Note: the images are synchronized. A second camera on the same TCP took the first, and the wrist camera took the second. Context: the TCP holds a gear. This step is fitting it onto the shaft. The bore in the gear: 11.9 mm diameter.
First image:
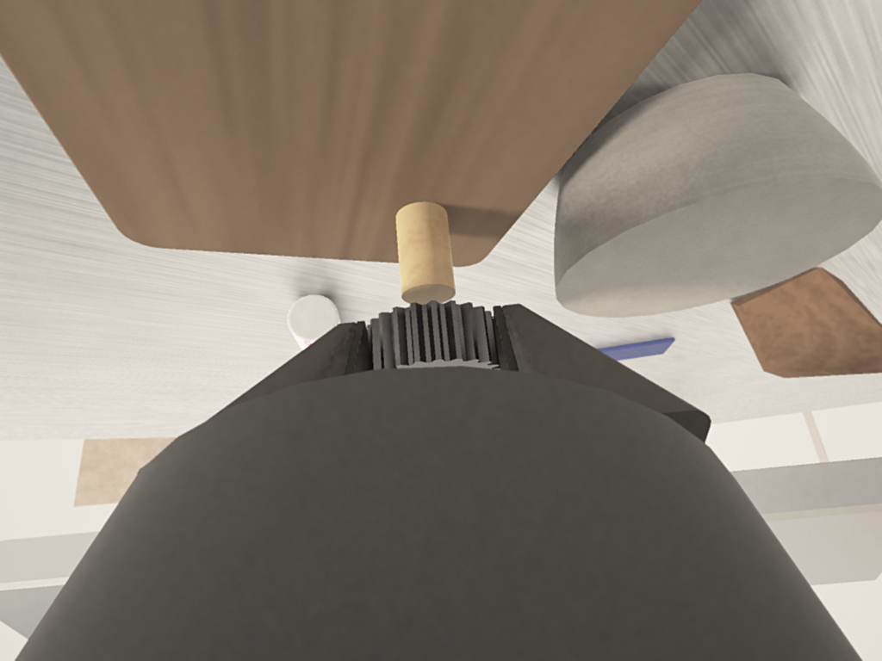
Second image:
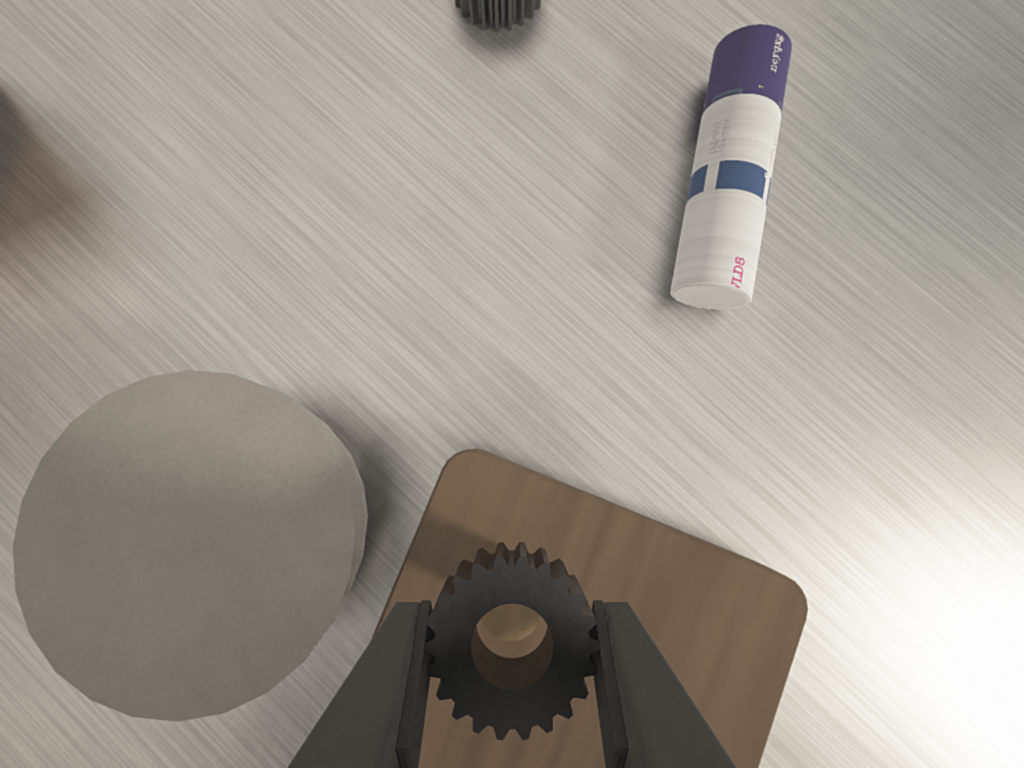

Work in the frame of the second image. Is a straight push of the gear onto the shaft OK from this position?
Yes. It's lined up and straight, so slide it straight on.

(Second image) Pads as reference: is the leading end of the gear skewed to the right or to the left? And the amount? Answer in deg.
0 degrees
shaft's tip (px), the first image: (428, 295)
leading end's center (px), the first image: (430, 324)
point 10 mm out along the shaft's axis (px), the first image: (432, 341)
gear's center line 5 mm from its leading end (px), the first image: (432, 347)
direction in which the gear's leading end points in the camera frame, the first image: [-0.09, -0.95, 0.31]
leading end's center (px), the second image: (511, 620)
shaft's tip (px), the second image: (511, 607)
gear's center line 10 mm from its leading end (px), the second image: (512, 644)
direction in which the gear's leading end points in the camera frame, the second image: [0.00, 0.11, 0.99]
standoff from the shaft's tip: 6.4 mm
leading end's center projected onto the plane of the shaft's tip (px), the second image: (511, 607)
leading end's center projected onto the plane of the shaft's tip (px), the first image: (427, 295)

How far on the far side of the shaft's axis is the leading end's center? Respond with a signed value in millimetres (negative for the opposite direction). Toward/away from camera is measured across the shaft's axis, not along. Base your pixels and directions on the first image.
0.0

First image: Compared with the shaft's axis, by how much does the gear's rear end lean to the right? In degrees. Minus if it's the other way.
0

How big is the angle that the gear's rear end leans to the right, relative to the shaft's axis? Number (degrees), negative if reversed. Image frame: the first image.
0
